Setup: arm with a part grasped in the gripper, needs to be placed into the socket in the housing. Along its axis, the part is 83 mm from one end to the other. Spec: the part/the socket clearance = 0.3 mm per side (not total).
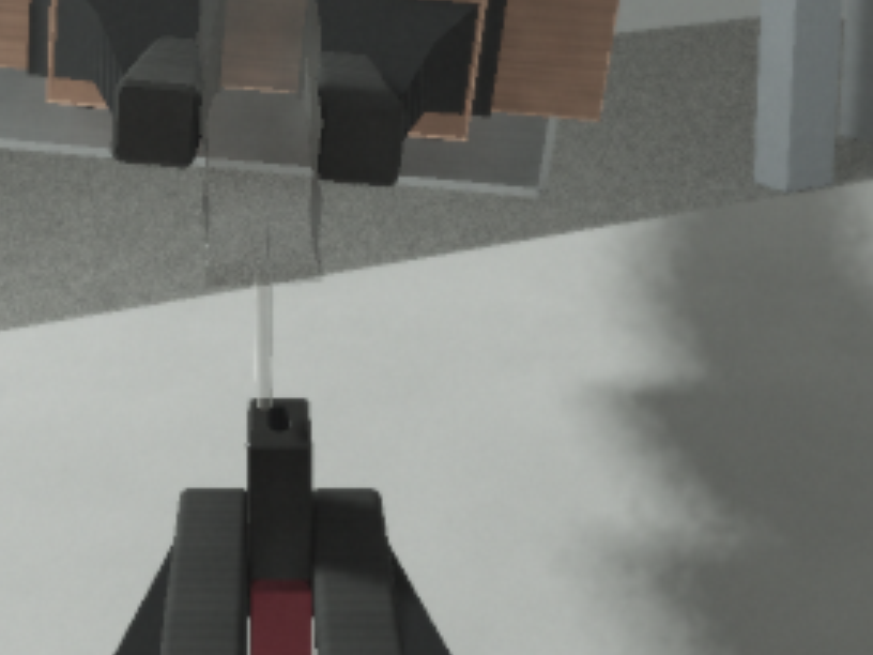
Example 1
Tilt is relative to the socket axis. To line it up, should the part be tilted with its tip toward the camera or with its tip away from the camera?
Tilt it 3° with its tip away from the camera.
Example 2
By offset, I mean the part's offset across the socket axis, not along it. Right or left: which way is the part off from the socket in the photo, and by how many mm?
Left, 1.3 mm
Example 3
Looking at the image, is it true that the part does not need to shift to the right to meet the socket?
No
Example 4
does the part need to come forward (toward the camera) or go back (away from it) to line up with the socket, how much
back, 1.4 mm
